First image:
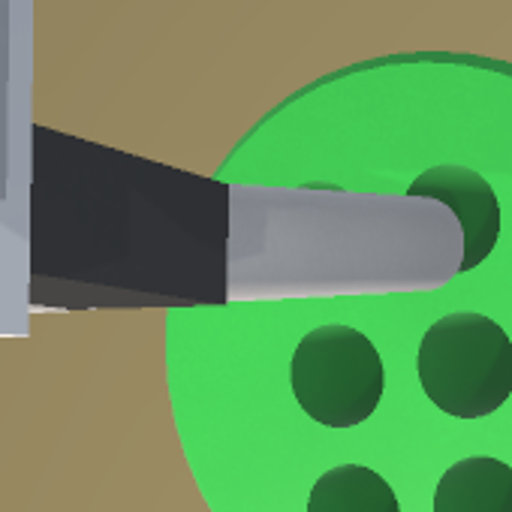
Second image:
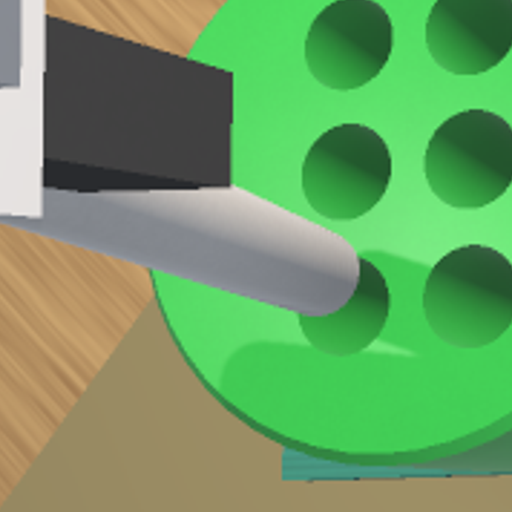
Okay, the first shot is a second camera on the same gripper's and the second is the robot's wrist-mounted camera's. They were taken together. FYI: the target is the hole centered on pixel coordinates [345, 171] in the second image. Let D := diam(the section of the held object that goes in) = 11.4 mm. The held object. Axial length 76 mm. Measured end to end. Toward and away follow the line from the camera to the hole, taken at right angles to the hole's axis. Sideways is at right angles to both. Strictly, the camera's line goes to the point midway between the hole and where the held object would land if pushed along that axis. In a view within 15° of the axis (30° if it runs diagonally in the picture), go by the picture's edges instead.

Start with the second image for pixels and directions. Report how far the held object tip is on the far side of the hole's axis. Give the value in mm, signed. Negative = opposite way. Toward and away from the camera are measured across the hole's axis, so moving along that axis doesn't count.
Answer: -6.8
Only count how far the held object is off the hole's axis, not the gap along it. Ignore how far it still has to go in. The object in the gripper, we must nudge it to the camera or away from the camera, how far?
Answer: Away from the camera, 6.8 mm.
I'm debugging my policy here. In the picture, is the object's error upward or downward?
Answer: Downward
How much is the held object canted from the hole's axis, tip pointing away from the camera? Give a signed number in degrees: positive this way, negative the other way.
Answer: 5
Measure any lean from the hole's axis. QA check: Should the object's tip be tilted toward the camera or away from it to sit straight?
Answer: The tip should be tilted 5° toward the camera.
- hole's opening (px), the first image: (466, 365)
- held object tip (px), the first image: (427, 243)
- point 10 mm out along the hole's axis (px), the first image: (432, 372)
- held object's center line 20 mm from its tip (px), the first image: (330, 243)
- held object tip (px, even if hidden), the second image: (321, 274)
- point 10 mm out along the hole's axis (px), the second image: (307, 152)
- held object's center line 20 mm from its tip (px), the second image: (248, 246)
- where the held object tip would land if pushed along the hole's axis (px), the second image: (345, 282)
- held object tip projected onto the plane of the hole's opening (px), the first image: (450, 243)
